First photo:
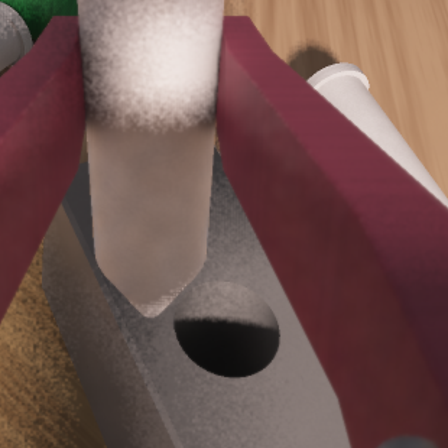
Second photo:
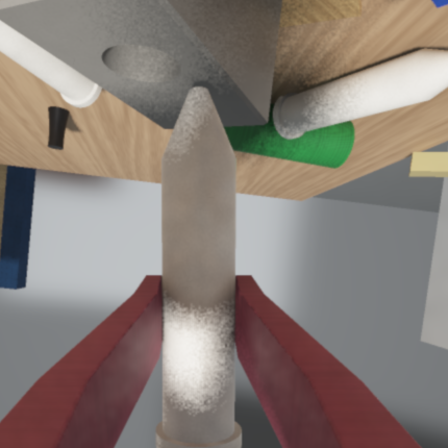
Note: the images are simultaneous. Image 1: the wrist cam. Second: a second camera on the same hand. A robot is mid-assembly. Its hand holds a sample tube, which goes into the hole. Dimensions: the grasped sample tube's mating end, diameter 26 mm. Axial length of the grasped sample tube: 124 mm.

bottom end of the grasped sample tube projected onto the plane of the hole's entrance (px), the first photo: x=147, y=320
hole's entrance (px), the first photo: x=226, y=326
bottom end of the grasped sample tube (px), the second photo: x=198, y=90
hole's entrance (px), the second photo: x=141, y=65
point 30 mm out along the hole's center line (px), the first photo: x=248, y=255
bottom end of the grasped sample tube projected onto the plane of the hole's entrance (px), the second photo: x=200, y=71
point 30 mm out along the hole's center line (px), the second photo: x=133, y=153
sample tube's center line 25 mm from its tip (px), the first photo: x=150, y=242
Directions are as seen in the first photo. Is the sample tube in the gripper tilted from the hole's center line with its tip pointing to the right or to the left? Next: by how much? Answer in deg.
6 degrees right
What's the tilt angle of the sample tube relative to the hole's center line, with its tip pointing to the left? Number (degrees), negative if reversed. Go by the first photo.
-6
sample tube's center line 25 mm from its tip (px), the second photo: x=198, y=164
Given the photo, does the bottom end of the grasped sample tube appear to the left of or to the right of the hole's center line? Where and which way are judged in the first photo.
left
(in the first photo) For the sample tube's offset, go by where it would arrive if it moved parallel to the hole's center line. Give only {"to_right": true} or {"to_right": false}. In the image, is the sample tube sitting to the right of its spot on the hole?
{"to_right": false}
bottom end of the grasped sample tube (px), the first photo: x=150, y=305
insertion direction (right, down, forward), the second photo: [0.11, -0.99, -0.06]
